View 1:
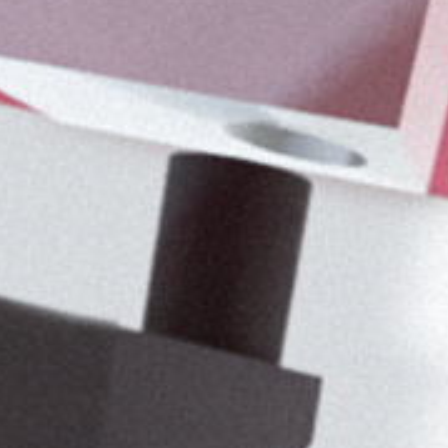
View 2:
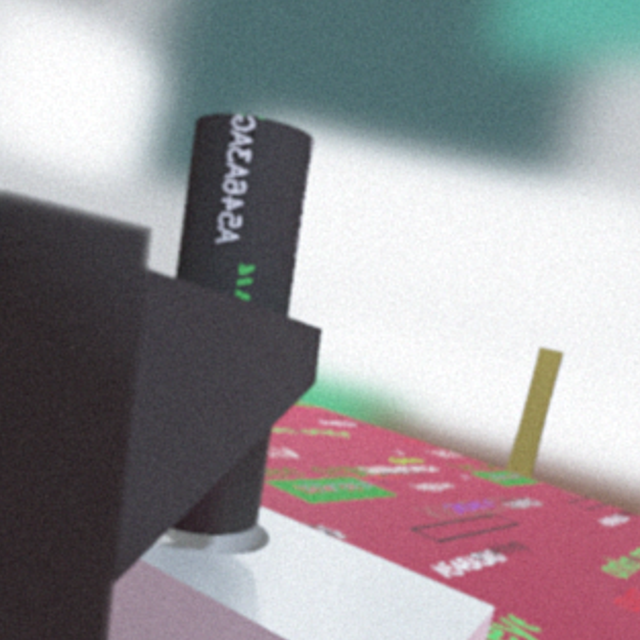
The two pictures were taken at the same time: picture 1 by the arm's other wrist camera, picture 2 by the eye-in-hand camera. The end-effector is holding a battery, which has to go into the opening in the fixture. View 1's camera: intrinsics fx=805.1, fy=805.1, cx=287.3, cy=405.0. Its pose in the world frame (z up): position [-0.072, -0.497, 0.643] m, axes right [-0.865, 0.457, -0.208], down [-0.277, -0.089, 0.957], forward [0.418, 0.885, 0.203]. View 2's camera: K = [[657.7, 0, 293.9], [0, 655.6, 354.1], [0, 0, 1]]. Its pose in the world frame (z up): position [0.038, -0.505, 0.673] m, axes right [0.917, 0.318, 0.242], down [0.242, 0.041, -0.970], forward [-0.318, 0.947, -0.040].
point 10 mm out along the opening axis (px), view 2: (223, 481)
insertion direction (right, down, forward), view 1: [0.23, -0.97, -0.13]
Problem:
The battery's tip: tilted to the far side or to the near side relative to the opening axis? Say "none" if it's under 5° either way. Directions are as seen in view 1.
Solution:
none
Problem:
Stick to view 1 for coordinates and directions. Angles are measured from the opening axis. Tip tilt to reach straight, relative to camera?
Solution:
2° toward the camera.
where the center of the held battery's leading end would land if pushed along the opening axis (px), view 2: (195, 548)
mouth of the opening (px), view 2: (214, 528)
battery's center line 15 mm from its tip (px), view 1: (224, 274)
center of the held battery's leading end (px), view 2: (202, 515)
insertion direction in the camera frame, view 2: [-0.20, 0.97, 0.11]
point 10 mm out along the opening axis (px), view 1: (280, 211)
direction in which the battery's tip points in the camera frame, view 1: [0.18, -0.98, -0.10]
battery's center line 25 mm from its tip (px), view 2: (220, 382)
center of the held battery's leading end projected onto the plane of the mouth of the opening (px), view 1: (251, 123)
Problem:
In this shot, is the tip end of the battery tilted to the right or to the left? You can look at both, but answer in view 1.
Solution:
It's tilted to the left.
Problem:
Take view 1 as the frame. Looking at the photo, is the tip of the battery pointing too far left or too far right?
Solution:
It's pointing too far left.
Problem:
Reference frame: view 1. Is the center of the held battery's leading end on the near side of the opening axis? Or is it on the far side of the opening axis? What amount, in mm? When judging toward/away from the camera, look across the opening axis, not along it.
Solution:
9 mm to the near side
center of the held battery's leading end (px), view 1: (241, 169)
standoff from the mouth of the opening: 7 mm
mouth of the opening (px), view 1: (295, 146)
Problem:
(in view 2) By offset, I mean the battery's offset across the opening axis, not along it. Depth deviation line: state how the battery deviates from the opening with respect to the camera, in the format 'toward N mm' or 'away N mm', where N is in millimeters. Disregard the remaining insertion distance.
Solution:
toward 11 mm
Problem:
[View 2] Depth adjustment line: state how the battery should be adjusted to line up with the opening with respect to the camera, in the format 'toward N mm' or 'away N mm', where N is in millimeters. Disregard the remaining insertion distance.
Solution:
away 11 mm
